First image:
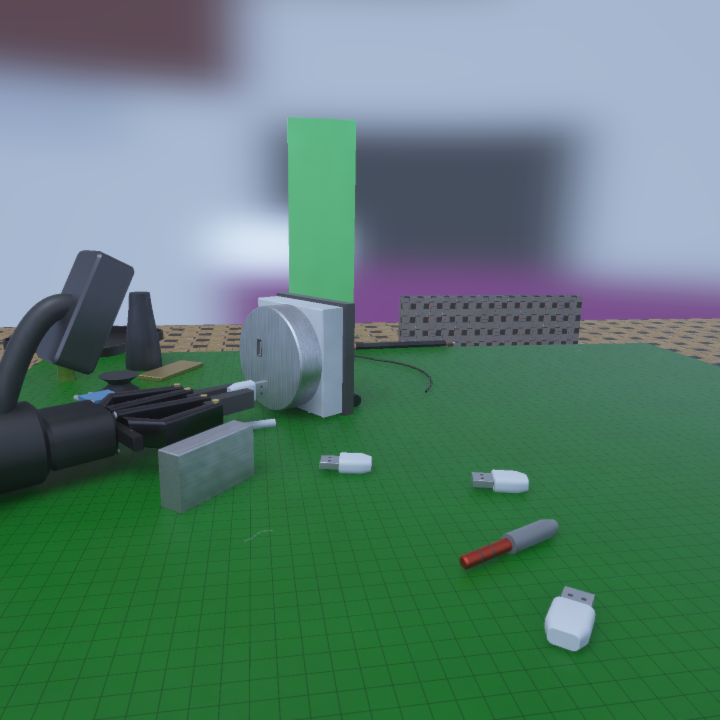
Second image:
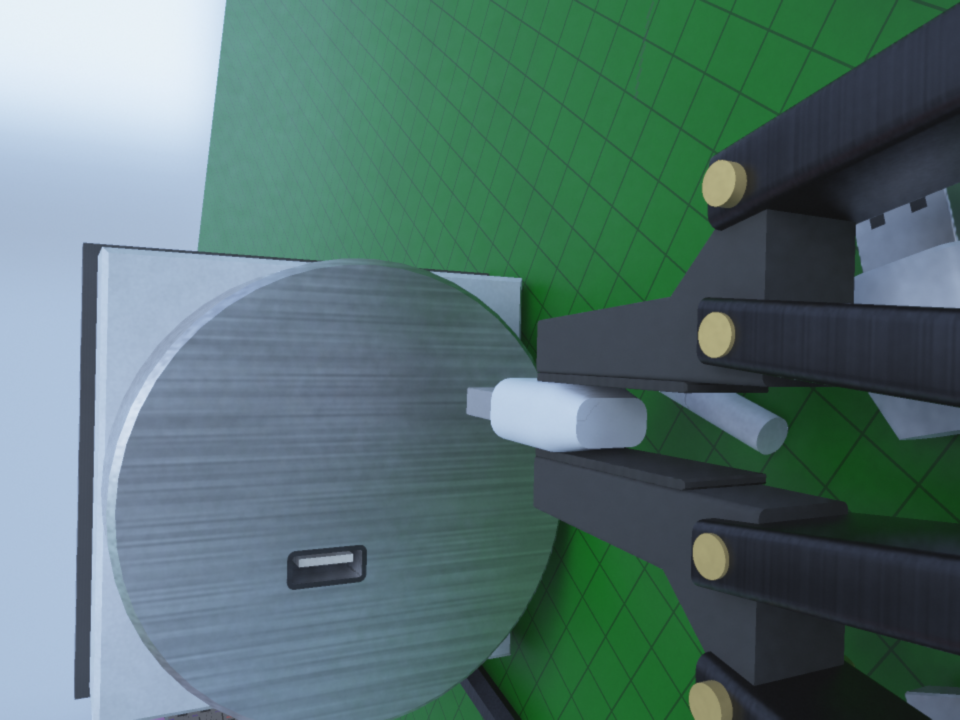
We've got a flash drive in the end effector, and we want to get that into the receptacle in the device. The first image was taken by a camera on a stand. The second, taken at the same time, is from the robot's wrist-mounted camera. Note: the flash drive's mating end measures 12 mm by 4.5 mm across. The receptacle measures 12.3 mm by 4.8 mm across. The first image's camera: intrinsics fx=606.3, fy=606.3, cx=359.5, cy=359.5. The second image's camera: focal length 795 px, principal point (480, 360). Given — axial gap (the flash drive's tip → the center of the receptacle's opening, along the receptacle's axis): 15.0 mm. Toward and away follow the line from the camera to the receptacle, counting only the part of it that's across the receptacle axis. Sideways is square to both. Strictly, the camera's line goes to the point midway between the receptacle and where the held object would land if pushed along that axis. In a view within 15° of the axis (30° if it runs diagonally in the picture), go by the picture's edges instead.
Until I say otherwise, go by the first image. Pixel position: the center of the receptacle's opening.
(259, 347)
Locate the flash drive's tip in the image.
(266, 388)
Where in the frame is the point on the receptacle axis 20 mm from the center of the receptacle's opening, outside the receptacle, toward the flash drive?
(237, 351)
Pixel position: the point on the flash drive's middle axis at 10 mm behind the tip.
(254, 390)
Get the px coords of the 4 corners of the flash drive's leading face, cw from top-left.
(264, 379), (267, 381), (267, 396), (264, 395)
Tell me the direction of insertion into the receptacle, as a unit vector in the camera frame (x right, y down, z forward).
[0.72, -0.15, 0.68]
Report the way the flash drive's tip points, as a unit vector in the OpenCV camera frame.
[0.73, -0.14, 0.66]
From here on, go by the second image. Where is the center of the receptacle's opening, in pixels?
(327, 566)
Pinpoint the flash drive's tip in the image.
(497, 400)
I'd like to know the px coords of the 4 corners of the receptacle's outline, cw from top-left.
(292, 556), (362, 549), (361, 576), (291, 584)
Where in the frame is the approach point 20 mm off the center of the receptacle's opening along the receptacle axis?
(366, 601)
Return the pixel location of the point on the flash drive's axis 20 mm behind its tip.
(563, 413)
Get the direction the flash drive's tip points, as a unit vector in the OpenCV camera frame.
[-0.46, -0.05, 0.89]
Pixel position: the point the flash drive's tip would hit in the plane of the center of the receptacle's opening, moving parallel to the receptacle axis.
(459, 394)
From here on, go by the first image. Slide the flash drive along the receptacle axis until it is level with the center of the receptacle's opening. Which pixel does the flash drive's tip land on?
(282, 384)
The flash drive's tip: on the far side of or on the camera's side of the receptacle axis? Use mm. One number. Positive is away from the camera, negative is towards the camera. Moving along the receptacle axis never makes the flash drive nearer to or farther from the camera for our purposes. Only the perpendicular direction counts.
-21
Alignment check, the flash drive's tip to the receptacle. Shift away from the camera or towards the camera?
away
